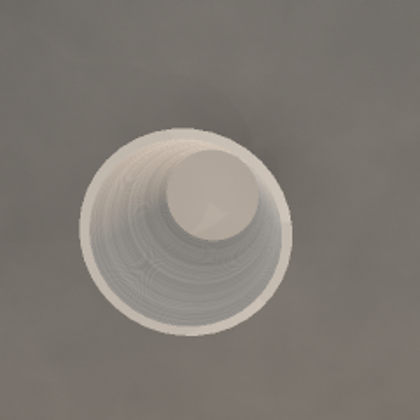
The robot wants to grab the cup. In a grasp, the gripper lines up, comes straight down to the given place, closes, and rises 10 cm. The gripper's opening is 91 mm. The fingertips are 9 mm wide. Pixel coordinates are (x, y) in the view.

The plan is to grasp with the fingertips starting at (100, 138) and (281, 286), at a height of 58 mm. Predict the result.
It's held firmly, and lifts cleanly.
